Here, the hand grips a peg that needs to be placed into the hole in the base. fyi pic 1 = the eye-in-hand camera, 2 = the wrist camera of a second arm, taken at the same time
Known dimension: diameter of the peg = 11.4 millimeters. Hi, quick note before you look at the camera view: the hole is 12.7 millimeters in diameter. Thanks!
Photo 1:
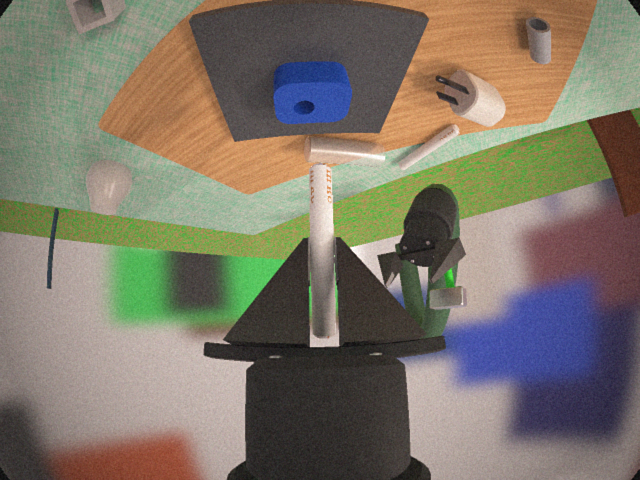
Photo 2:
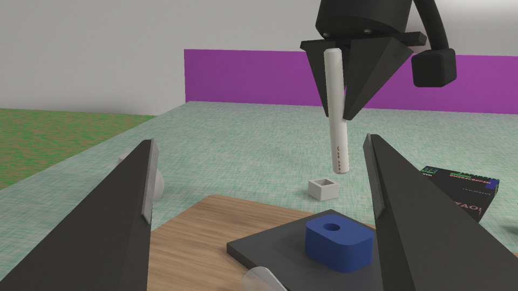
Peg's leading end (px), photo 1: (320, 166)
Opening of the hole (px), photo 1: (304, 107)
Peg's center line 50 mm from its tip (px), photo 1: (322, 264)
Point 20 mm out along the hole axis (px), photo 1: (306, 132)
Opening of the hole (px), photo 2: (331, 227)
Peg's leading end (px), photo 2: (341, 172)
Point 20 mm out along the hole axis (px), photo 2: (333, 201)
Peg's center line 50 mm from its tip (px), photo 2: (336, 102)
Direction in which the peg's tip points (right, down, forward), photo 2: [0.12, 0.96, 0.26]
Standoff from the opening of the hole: 0.0435 m
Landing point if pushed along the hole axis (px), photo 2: (337, 229)
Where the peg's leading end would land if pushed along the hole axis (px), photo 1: (312, 106)
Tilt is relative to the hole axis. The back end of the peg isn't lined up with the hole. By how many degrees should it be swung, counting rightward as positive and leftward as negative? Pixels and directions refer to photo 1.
+4.8°
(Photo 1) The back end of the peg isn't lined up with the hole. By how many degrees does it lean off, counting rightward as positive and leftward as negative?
-4.8°
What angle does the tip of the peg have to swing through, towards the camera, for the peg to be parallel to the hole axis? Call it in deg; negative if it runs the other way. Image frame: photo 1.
-6.0
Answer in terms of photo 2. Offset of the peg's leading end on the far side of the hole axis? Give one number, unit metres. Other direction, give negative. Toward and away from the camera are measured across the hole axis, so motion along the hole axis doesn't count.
-0.0027
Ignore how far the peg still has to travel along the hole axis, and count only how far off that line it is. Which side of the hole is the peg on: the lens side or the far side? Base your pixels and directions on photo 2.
the lens side
